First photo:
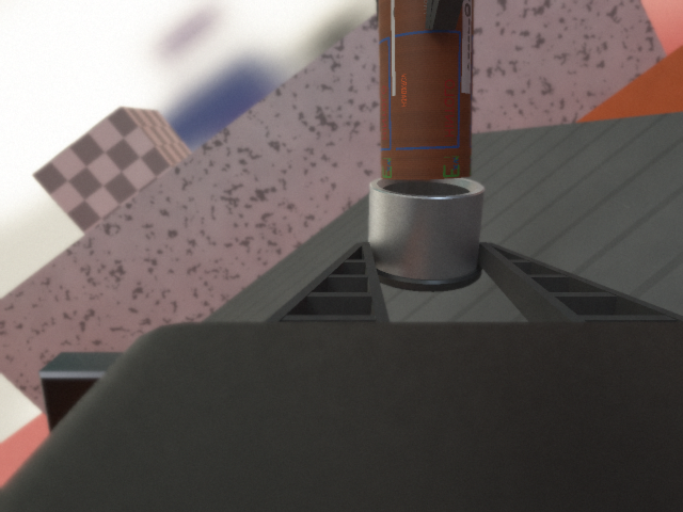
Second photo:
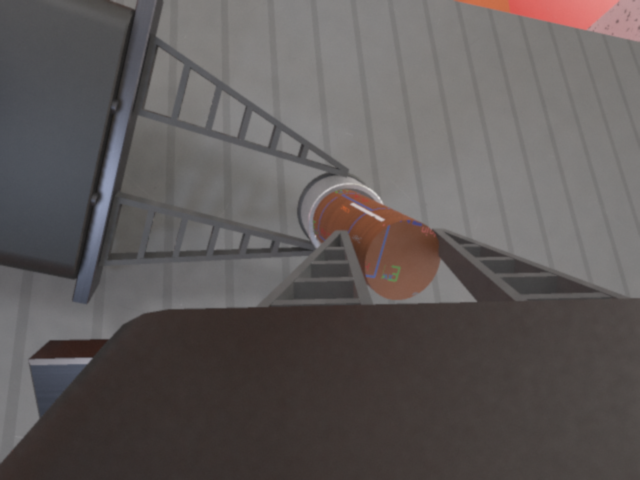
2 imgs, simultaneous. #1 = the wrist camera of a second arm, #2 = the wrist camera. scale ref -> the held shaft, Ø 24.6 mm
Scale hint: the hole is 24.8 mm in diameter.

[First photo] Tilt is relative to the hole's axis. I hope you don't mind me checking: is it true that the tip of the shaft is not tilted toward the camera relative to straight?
No
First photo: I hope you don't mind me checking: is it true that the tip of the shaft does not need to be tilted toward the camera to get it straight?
Yes
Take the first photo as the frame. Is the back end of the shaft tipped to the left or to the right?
left
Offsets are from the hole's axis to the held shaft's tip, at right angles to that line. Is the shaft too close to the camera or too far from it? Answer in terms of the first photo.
Too close
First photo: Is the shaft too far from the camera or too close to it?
Too close to the camera, by 3.3 mm.
